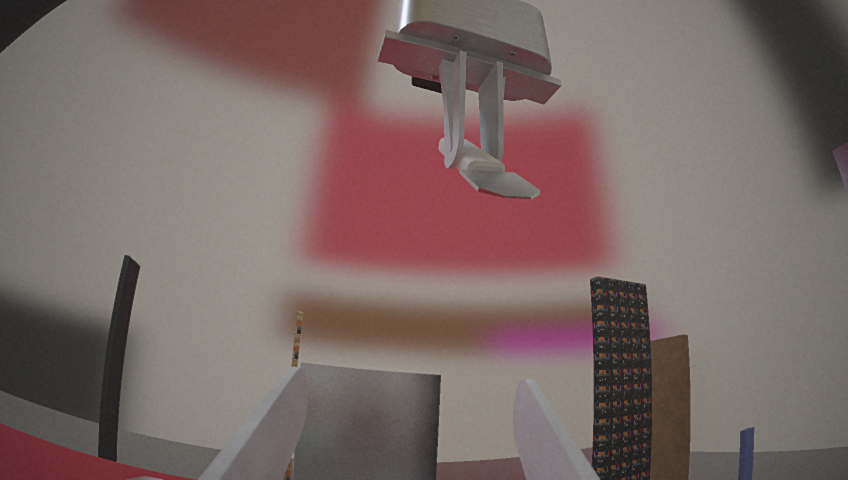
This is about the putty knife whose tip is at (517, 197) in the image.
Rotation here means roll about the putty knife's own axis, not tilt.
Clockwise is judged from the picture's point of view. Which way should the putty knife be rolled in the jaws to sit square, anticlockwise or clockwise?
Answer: clockwise

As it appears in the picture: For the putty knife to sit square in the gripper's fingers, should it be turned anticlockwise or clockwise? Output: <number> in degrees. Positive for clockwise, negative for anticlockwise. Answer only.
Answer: 8.5

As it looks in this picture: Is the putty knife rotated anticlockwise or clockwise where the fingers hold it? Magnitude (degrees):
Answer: anticlockwise, 8.5°

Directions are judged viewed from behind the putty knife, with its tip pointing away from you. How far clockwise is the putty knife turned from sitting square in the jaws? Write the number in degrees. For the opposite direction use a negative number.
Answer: 8.5
